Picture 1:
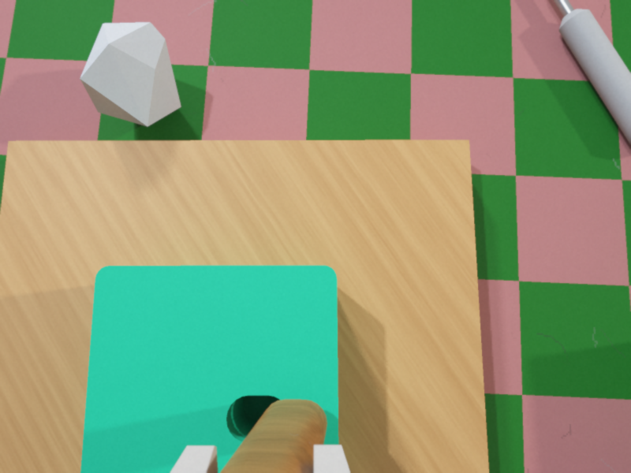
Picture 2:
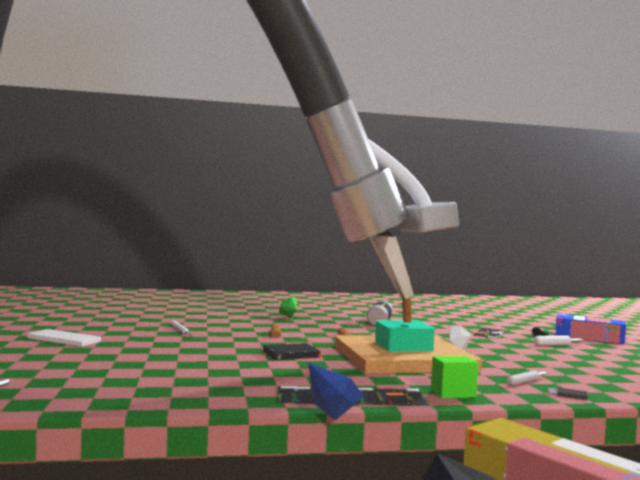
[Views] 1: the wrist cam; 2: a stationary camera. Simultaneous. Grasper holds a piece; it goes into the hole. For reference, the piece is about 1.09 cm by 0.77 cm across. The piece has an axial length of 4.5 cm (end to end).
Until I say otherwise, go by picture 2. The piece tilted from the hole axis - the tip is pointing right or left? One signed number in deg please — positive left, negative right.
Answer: -5.5

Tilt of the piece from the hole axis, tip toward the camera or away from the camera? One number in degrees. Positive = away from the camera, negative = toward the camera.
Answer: -2.4

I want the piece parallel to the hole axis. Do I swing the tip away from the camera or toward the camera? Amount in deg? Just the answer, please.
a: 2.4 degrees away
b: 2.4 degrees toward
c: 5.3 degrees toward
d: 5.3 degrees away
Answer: a

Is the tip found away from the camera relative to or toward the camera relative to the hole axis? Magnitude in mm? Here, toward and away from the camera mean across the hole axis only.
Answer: 6.3 mm toward

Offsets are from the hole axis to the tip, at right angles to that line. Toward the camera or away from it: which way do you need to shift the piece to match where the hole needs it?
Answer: Away
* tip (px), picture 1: (294, 423)
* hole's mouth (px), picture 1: (257, 418)
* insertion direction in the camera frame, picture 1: [0.00, 0.18, 0.98]
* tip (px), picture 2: (407, 322)
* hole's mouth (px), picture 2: (404, 325)
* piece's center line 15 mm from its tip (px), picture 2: (406, 306)
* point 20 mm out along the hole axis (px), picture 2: (405, 305)
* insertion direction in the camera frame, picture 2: [-0.04, 1.00, 0.05]
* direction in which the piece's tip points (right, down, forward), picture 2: [0.04, 1.00, -0.01]
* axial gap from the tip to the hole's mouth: 4.8 mm
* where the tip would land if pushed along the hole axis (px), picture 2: (407, 327)
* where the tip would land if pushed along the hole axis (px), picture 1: (295, 418)

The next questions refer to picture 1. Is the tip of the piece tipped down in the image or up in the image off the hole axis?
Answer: up

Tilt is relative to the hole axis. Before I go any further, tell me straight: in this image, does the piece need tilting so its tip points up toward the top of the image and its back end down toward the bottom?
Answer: No
